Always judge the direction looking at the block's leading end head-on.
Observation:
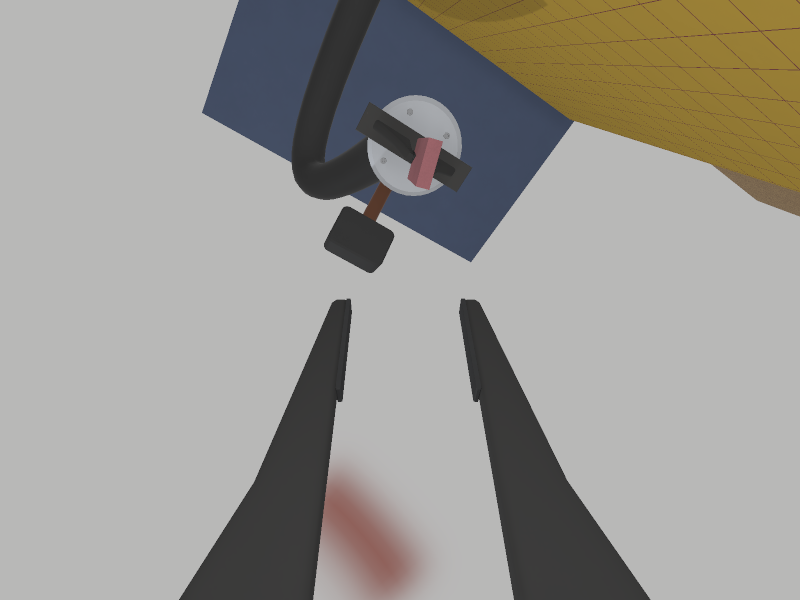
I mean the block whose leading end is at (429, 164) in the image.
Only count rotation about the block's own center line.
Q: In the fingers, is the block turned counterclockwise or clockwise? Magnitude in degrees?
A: counterclockwise, 15°
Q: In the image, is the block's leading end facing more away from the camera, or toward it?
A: toward
